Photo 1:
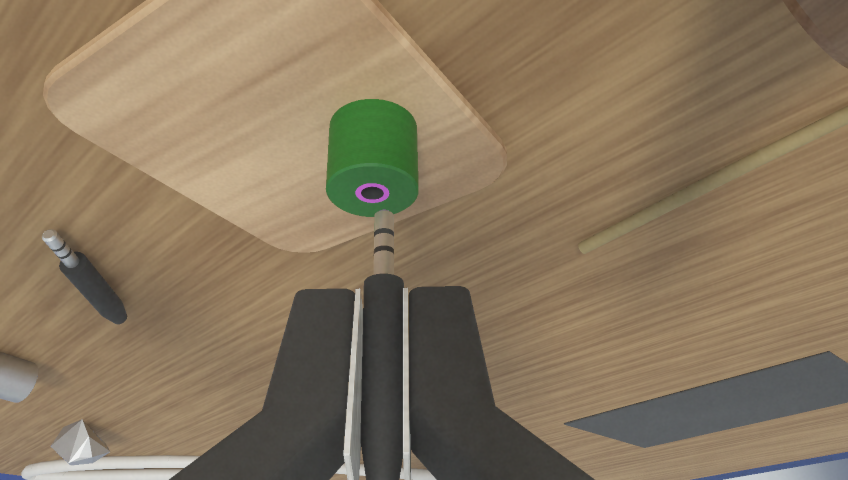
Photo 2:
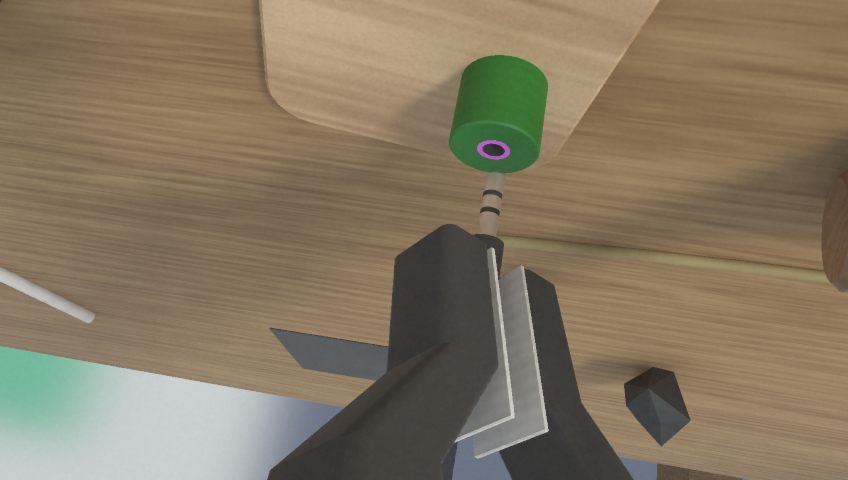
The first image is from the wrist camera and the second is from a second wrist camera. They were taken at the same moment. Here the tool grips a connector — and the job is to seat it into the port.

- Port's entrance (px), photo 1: [372, 193]
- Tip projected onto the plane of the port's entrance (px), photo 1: [384, 194]
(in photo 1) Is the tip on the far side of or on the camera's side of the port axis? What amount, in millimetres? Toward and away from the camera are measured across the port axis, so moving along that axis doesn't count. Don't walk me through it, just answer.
0 mm
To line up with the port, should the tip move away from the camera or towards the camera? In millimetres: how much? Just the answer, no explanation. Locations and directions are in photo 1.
0 mm
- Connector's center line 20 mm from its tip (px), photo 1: [383, 315]
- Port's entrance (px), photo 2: [493, 149]
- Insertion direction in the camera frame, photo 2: [0.18, -0.89, 0.41]
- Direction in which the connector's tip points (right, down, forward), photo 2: [0.18, -0.89, 0.41]
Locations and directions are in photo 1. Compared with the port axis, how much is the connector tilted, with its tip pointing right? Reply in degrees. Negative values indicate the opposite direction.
0
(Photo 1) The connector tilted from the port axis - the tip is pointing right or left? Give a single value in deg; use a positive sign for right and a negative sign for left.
0
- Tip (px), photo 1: [384, 213]
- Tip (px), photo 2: [495, 174]
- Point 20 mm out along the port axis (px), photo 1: [370, 291]
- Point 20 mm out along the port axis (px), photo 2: [477, 247]
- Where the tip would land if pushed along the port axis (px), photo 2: [498, 156]
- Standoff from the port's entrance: 4 mm
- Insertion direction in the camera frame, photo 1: [-0.02, -0.86, 0.51]
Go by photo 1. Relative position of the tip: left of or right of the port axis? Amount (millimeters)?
2 mm right
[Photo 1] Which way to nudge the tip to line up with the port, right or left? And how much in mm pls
2 mm left
